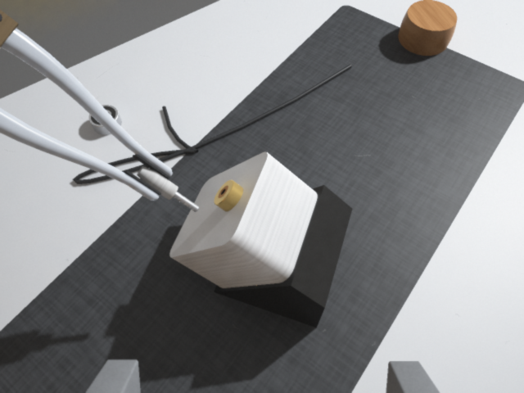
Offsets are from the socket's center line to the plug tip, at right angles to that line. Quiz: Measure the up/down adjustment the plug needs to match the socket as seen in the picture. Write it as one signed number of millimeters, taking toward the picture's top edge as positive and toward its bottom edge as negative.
+18 mm
